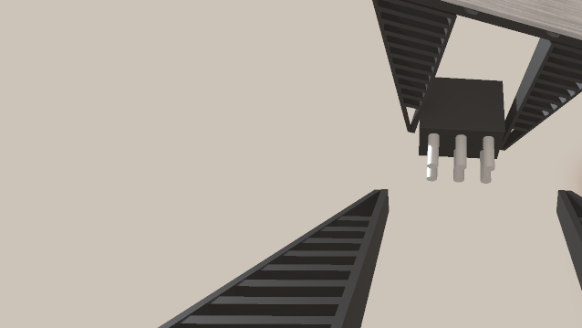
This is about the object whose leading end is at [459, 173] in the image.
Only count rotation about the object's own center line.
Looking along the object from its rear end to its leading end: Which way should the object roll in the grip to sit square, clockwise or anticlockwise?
anticlockwise

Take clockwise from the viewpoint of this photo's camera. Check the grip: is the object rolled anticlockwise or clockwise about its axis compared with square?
anticlockwise

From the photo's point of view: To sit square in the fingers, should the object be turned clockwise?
yes

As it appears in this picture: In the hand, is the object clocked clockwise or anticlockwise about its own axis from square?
anticlockwise
